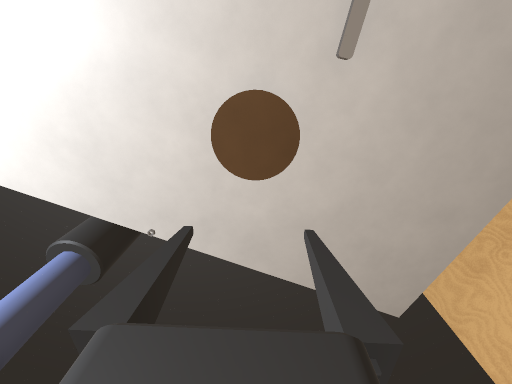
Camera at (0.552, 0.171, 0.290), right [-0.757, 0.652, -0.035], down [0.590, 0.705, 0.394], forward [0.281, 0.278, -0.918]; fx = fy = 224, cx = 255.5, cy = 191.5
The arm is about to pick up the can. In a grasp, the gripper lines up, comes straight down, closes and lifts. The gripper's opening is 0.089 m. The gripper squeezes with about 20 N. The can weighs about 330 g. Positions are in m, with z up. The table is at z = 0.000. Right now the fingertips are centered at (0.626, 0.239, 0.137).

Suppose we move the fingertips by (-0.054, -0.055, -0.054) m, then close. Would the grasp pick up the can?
Yes.

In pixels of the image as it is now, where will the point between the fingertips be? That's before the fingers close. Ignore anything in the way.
(256, 124)
